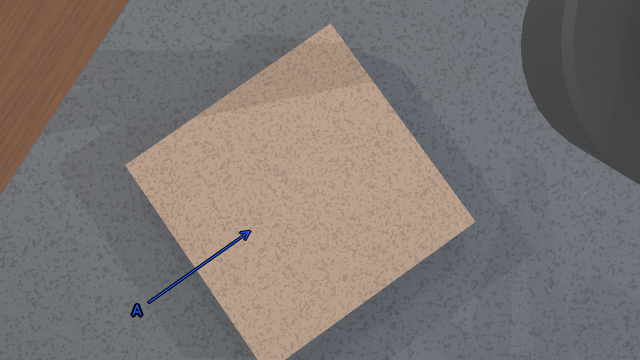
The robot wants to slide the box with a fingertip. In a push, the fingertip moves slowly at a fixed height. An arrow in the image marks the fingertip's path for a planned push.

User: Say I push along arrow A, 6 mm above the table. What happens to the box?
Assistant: It slides along with almost no turn.
